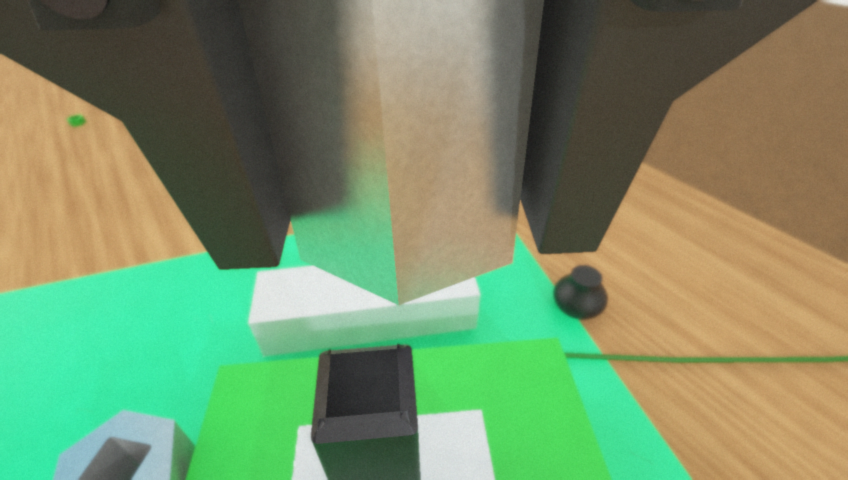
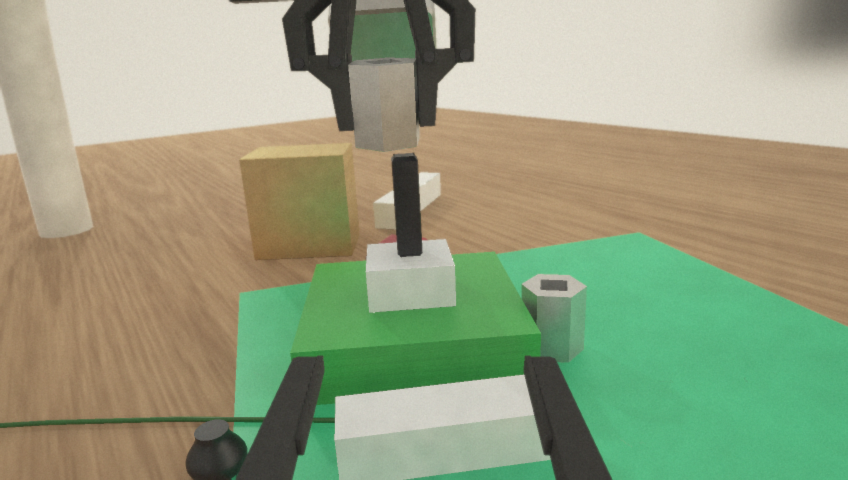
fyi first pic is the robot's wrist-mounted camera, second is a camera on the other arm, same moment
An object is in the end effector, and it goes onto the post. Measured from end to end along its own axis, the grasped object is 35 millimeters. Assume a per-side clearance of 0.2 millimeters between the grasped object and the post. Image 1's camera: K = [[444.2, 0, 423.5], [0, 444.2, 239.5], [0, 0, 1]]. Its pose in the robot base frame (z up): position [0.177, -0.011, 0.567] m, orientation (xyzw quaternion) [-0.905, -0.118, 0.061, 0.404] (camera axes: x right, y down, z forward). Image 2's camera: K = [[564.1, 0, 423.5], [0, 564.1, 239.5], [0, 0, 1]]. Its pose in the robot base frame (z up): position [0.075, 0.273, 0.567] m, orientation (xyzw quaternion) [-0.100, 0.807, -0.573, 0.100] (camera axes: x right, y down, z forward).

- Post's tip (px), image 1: (363, 381)
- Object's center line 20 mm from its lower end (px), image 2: (385, 97)
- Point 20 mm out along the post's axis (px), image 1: (340, 267)
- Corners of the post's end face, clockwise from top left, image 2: (393, 153), (414, 152), (415, 156), (393, 157)
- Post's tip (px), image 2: (404, 154)
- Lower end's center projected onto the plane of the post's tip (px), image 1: (412, 272)
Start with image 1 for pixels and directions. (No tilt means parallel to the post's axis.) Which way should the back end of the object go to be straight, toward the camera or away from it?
Toward the camera, by 5°.
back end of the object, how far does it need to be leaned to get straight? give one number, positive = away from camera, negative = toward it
-5°
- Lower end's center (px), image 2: (388, 143)
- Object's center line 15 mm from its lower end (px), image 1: (404, 127)
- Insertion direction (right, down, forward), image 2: [0.05, 0.95, 0.32]
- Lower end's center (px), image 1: (410, 227)
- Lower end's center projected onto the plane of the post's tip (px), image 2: (389, 162)
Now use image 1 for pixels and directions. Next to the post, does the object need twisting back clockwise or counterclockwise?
clockwise
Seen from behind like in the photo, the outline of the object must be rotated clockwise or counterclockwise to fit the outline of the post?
clockwise
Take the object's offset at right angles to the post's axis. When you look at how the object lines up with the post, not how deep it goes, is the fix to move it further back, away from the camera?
No
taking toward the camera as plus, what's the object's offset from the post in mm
-17.7 mm
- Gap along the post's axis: 9.0 mm
